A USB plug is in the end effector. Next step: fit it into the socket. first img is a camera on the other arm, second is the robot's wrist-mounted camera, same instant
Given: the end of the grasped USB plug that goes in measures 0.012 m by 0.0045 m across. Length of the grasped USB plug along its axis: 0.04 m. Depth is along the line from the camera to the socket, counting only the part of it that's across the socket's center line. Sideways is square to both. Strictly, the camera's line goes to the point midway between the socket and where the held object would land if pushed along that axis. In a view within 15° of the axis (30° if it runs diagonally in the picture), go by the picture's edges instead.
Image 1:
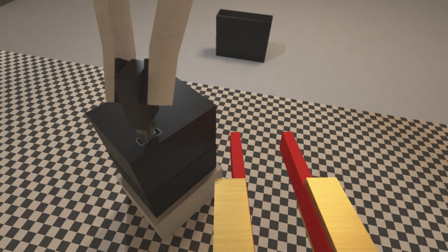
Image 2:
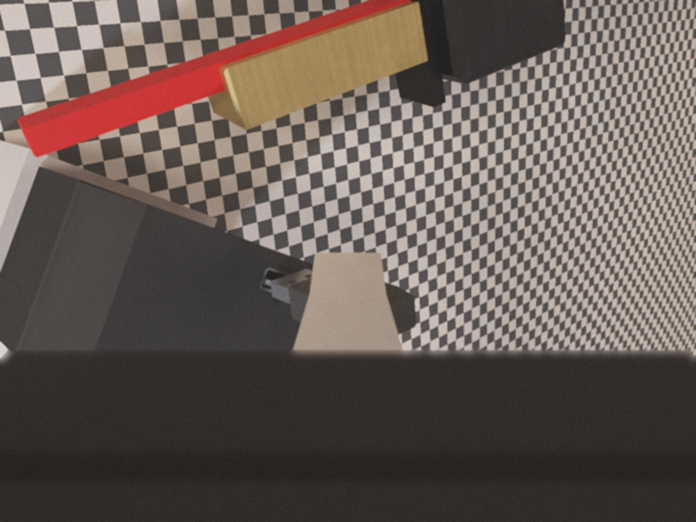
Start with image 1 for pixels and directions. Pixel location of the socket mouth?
[148, 136]

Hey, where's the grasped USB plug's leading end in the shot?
[148, 134]

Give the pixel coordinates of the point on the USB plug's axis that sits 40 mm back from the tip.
[132, 70]

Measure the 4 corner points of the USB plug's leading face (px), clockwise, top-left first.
[149, 125], [157, 127], [147, 143], [139, 141]

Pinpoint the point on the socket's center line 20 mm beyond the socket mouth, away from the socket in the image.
[140, 110]

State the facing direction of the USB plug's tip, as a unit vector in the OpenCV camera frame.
[-0.07, 0.68, 0.73]

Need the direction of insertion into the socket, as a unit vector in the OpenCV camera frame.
[-0.04, 0.67, 0.74]

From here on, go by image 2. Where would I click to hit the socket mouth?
[281, 283]

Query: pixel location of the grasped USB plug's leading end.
[289, 282]

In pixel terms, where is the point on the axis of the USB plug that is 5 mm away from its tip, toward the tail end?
[300, 286]

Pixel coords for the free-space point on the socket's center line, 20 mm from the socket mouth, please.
[328, 302]

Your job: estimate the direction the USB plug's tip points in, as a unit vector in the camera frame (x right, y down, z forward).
[-0.63, -0.19, 0.75]

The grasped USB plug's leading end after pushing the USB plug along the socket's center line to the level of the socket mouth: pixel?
[283, 280]

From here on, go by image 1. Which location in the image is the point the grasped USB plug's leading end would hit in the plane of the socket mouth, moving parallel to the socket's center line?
[149, 137]

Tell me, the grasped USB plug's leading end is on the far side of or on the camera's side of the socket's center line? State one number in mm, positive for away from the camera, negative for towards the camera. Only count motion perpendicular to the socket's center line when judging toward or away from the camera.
-1.0

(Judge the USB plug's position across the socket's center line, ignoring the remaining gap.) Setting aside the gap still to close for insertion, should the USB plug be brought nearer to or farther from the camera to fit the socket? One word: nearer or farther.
farther

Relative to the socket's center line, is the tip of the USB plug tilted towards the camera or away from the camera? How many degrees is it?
0 degrees

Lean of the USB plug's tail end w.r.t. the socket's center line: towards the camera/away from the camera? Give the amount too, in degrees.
0 degrees

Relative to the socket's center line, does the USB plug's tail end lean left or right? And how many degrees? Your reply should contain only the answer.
right, 3 degrees

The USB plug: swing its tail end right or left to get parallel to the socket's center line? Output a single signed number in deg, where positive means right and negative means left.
-3

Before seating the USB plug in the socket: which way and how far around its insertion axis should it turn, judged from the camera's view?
clockwise 32°
